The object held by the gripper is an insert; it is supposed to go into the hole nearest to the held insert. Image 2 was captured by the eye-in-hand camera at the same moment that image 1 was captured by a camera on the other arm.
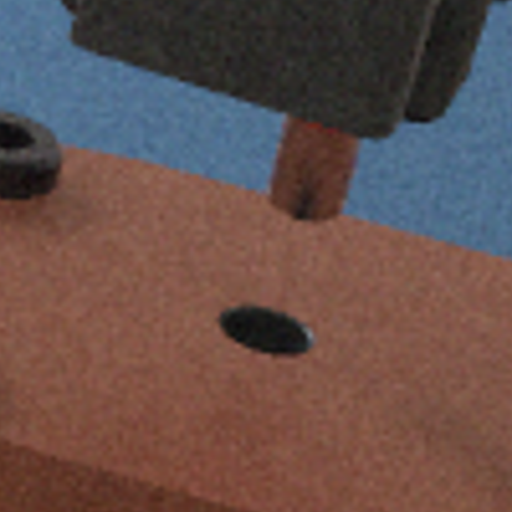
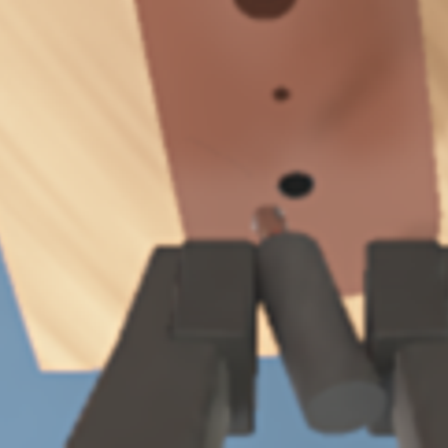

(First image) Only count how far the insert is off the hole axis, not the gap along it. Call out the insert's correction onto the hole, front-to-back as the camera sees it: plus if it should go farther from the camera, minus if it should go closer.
-3.8 mm

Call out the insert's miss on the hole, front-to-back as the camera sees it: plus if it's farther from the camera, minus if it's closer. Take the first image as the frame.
+3.8 mm

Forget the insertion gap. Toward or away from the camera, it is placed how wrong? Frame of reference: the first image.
Too far away from the camera

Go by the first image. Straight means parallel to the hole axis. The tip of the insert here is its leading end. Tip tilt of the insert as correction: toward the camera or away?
As correction, the tip should be tilted 10° toward the camera.

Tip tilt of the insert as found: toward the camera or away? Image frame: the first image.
As found, the tip is tilted 10° away from the camera.
